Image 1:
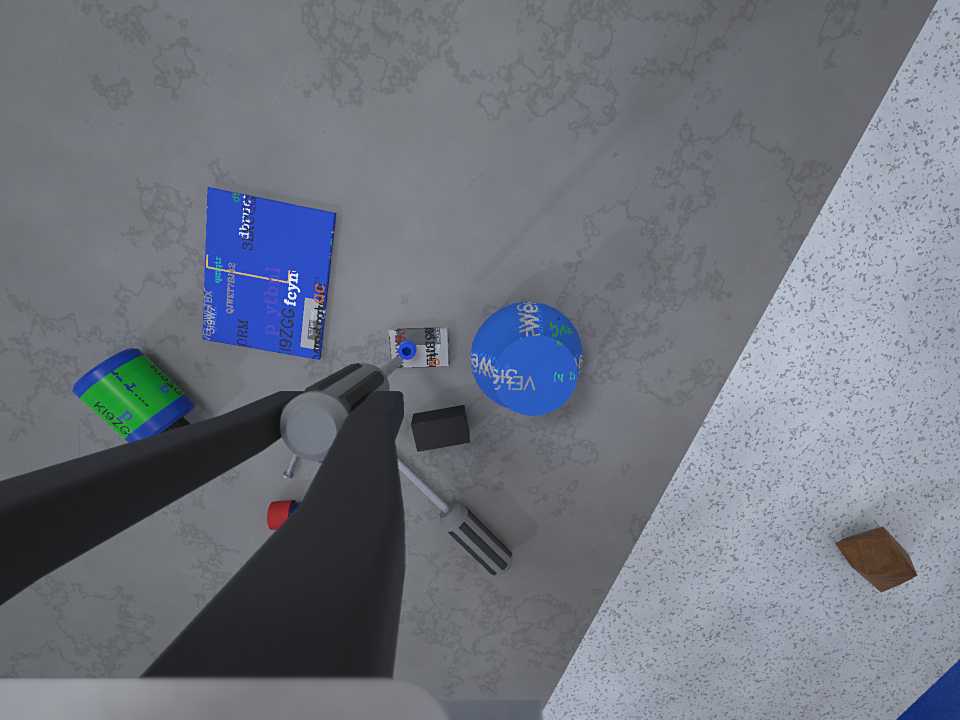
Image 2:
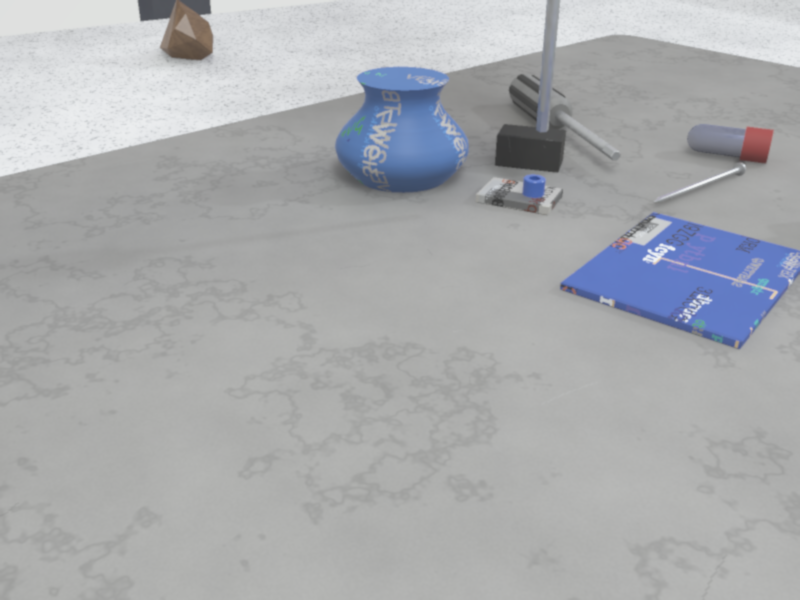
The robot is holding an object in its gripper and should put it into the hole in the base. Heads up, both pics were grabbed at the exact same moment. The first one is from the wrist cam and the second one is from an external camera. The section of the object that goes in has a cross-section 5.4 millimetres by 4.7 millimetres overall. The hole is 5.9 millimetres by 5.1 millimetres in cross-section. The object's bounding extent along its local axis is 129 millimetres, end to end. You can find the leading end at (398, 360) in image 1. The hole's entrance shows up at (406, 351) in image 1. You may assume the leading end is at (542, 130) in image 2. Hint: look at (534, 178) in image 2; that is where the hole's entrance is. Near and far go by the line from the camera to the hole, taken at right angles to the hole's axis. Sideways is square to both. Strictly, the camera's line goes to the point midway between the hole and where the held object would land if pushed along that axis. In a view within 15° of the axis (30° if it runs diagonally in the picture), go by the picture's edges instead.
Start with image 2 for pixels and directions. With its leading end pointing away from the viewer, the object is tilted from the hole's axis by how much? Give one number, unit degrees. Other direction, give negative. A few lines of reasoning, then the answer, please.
If it were straight, the object would be seen about 73° from end-on
It's seen about 63° from end-on
Its tail end leans 73 - 63 = 10° toward the viewer, so its leading end points away from the viewer
Answer: 10
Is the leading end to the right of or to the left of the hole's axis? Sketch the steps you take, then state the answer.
Leading end at (542, 130), hole at (534, 178)
Gap along the axis ≈ 23.2 mm
Pushed straight in, it lands at (537, 180)
Its miss has a component of 3.1 px to the right
Scale that way ≈ 2.23 px/mm
Offset = 3.1 / 2.23 = 1.4 mm
Answer: Right
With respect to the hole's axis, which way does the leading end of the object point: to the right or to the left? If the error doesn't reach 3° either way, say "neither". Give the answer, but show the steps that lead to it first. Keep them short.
Leading end at (542, 130)
50 mm back along its center line: (552, 17)
If it were straight, that would be at (553, 11)
The difference has a component of 1.1 px to the left
At about 2.49 px/mm, that's 1.1 / 2.49 = 0.4 mm
Its tail end leans asin(0.4 / 50) = 0° that way
Answer: neither
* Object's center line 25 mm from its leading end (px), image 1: (389, 368)
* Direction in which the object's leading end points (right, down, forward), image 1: [0.00, -0.14, 0.99]
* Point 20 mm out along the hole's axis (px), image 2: (538, 135)
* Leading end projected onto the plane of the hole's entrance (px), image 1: (403, 349)
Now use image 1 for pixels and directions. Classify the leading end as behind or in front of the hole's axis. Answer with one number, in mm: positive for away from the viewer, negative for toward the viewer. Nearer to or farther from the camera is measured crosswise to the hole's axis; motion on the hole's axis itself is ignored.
-0.7
